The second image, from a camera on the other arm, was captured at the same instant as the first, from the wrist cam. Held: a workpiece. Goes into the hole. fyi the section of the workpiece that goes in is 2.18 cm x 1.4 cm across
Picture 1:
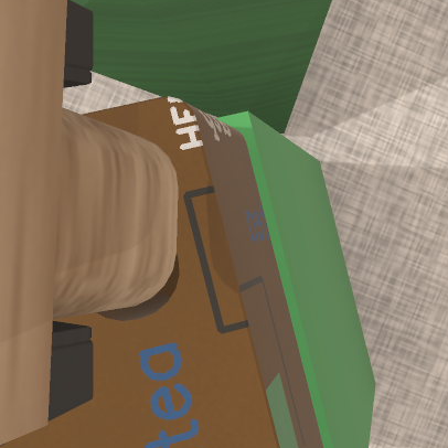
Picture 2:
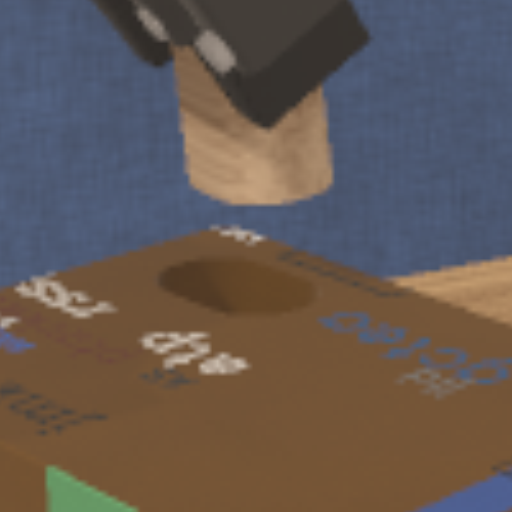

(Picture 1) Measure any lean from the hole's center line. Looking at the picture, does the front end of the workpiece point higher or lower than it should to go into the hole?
lower

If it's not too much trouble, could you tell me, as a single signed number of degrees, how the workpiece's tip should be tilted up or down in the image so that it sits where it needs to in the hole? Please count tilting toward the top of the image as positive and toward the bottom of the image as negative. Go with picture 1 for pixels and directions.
+4°

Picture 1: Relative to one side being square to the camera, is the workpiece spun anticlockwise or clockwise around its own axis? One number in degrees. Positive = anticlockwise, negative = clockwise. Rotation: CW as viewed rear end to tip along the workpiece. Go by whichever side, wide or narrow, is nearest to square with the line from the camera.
6

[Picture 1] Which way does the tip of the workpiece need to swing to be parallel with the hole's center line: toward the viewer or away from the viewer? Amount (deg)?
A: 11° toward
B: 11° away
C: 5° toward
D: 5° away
D

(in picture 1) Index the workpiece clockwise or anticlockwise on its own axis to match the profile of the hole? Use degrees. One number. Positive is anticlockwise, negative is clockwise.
14

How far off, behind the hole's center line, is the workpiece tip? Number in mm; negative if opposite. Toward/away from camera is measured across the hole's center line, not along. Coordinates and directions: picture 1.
-5

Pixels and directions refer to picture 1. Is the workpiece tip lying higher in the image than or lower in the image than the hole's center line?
Higher

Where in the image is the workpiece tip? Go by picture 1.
(120, 220)

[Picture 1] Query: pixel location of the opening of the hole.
(119, 243)

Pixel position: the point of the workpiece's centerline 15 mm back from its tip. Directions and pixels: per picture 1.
(42, 212)

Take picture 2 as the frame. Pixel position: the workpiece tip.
(260, 180)

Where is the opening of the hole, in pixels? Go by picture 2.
(237, 285)

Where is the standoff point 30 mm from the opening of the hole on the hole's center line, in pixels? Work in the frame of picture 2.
(235, 44)

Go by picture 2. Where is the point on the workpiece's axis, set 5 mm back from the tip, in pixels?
(255, 141)

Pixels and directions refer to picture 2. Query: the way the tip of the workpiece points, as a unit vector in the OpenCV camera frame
[0.09, 0.97, 0.21]

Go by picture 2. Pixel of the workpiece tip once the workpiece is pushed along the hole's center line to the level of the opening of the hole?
(261, 270)

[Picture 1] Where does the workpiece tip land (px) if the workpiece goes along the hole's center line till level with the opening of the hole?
(155, 219)

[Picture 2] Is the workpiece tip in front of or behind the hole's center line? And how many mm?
Behind, 5 mm

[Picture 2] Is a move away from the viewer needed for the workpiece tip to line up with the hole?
No

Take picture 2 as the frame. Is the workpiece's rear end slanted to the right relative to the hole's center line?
No
